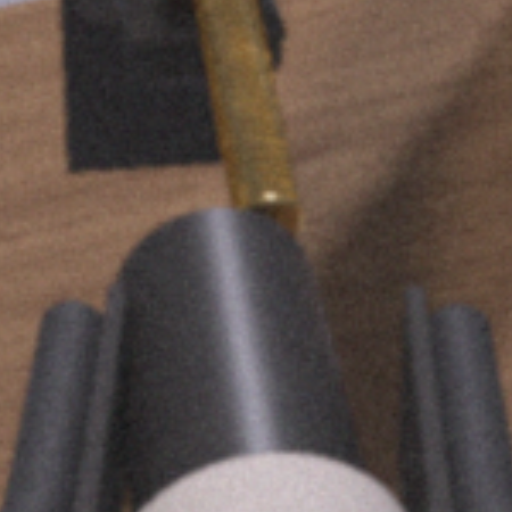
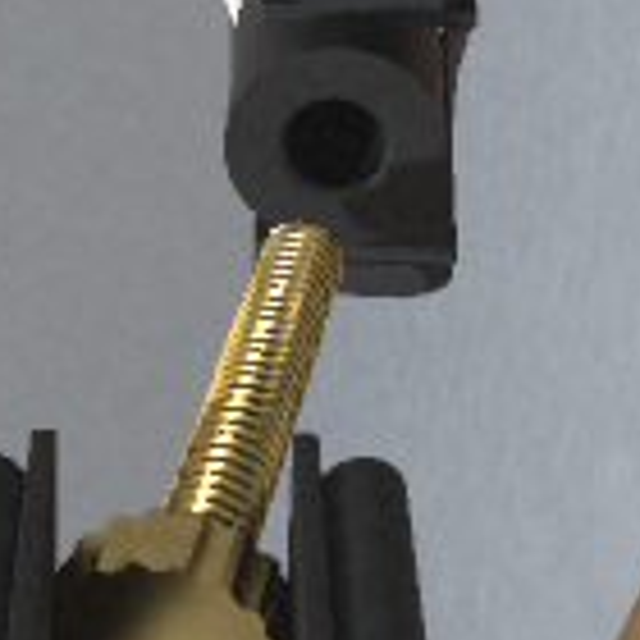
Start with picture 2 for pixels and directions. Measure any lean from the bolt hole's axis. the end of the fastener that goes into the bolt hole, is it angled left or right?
right
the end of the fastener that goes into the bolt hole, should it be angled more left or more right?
left
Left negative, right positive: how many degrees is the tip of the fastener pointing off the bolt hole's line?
9°
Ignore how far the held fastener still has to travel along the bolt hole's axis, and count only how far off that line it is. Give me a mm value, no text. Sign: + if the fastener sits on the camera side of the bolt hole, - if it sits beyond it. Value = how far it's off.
-4
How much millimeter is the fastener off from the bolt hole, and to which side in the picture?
2 mm to the left
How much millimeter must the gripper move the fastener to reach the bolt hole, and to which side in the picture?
2 mm to the right
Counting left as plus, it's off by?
2 mm
